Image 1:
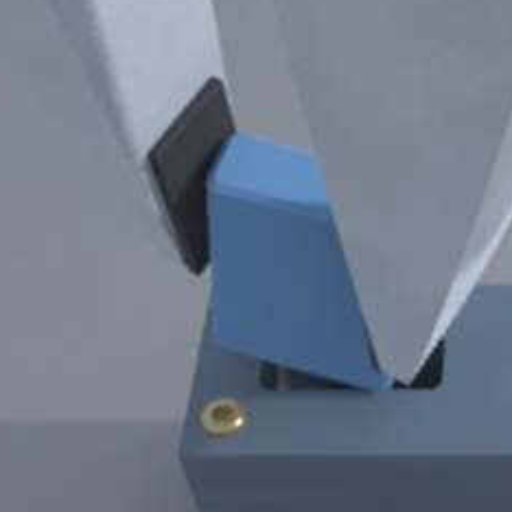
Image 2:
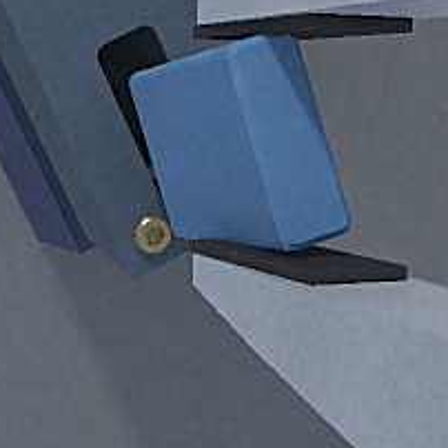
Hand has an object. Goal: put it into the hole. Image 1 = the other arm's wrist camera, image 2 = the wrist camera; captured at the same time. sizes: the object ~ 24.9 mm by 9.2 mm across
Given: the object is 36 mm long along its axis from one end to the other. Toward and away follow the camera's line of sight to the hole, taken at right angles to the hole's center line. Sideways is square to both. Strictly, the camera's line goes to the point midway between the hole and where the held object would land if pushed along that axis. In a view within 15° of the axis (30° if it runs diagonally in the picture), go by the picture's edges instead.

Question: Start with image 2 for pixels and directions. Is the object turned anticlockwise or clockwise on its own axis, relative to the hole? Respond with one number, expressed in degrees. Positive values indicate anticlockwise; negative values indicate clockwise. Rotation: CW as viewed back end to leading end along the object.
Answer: -11
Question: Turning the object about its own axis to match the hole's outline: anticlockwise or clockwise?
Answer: Anticlockwise
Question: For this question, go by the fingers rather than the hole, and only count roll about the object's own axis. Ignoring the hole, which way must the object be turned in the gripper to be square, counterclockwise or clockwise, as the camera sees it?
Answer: It must be turned clockwise in the gripper.
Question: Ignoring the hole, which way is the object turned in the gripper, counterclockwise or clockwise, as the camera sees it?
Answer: It's turned counterclockwise in the gripper.
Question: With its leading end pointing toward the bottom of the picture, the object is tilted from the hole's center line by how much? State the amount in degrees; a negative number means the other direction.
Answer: 11
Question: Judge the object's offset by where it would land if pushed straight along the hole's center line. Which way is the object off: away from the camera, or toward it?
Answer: away
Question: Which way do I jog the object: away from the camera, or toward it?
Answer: toward
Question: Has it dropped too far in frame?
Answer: Yes
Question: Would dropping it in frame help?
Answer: No
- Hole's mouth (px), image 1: [352, 362]
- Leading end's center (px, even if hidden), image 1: [309, 345]
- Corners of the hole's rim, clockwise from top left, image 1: [266, 335], [446, 334], [442, 389], [257, 390]
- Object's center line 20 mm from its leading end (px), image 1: [314, 261]
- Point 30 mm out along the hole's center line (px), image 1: [322, 211]
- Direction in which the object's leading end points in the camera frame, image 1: [-0.14, 0.54, 0.83]
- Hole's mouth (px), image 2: [156, 111]
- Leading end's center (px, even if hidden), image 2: [177, 149]
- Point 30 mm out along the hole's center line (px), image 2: [239, 147]
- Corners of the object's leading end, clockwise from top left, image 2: [131, 80], [177, 66], [222, 217], [176, 232]
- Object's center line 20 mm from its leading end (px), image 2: [234, 143]
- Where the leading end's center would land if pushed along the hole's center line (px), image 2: [169, 145]
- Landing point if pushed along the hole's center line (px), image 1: [313, 360]
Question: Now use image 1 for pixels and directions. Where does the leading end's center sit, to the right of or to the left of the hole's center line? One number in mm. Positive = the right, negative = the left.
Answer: -5.3
